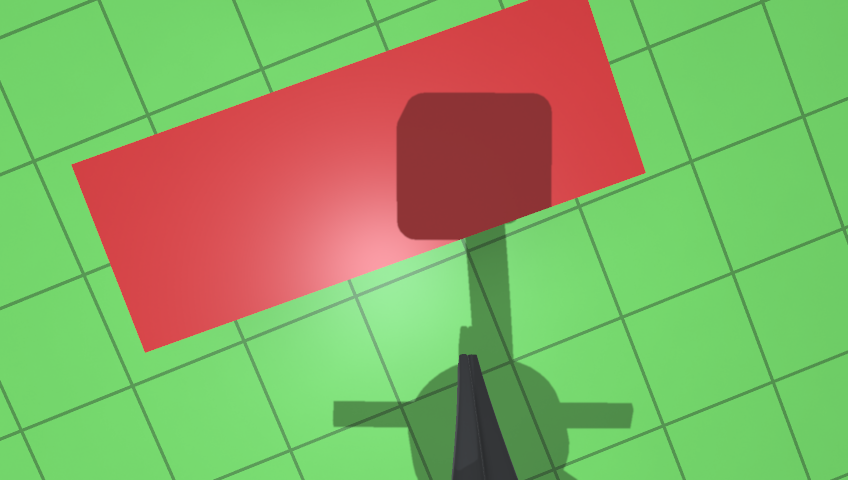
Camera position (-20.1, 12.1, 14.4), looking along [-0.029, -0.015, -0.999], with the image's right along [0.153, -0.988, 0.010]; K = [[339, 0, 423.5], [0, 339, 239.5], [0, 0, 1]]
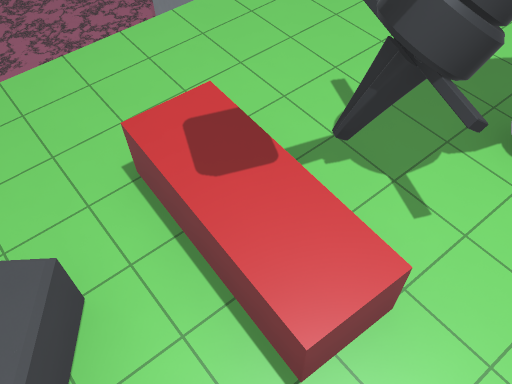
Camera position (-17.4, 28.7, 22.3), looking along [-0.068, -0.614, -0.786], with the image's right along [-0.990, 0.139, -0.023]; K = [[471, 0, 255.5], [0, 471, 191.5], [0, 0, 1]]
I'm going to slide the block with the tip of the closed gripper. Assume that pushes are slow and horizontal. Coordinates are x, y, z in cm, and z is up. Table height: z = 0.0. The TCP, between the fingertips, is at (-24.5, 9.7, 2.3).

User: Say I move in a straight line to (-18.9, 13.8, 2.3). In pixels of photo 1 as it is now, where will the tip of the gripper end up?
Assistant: (377, 188)

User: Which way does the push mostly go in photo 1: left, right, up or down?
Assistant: up

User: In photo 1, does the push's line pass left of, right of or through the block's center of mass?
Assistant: Through it

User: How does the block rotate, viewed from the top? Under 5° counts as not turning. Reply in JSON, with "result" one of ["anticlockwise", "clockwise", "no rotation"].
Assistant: {"result": "no rotation"}

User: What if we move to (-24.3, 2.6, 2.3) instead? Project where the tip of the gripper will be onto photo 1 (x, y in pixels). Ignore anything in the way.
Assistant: (660, 384)
